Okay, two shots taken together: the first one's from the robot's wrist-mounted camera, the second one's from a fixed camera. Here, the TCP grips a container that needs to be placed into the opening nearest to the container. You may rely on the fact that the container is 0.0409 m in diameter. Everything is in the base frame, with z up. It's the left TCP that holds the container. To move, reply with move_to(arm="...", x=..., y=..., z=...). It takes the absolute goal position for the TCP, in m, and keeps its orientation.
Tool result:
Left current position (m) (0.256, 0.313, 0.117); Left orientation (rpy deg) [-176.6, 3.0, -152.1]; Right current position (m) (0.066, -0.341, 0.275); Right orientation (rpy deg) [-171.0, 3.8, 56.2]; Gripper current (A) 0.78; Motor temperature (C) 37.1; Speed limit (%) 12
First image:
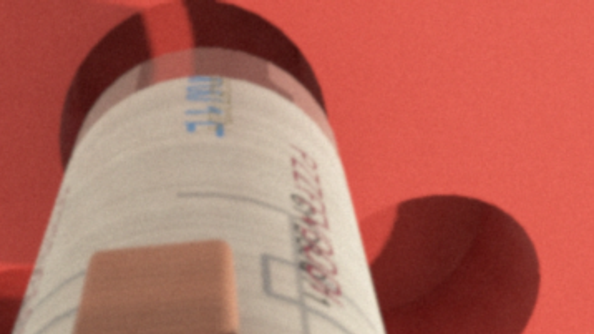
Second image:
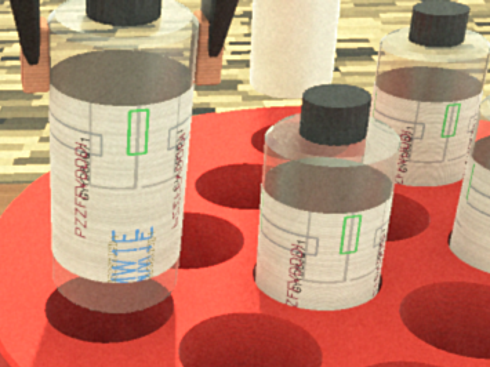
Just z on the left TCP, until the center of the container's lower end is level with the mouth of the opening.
move_to(arm="left", x=0.256, y=0.313, z=0.108)

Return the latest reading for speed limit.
12%
